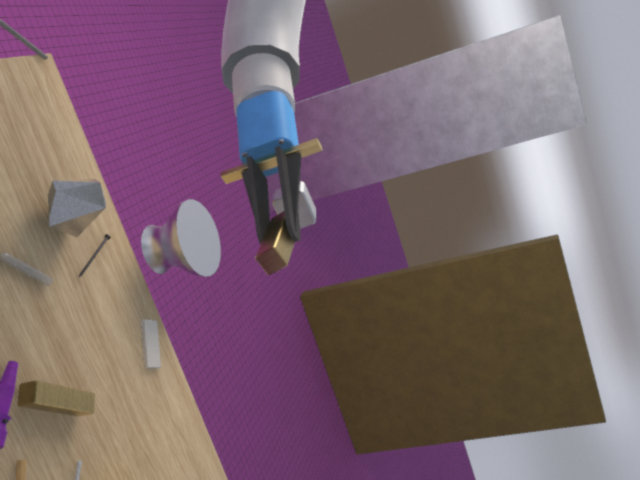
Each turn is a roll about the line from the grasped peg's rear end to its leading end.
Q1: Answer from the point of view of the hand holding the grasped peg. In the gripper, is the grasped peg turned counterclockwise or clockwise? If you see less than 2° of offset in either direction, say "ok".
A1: Clockwise
